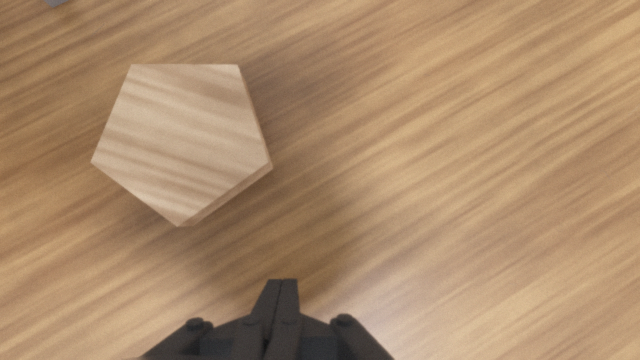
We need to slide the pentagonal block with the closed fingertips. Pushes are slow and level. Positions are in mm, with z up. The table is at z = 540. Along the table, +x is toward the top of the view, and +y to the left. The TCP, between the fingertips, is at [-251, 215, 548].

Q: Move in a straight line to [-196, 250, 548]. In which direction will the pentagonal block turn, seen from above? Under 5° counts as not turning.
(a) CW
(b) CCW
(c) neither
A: c

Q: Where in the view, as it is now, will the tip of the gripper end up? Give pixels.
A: [201, 160]

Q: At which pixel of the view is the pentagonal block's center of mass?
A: [189, 139]

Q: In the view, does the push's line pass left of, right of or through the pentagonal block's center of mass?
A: Through it

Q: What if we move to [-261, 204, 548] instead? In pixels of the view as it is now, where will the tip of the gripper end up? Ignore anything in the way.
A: [312, 325]
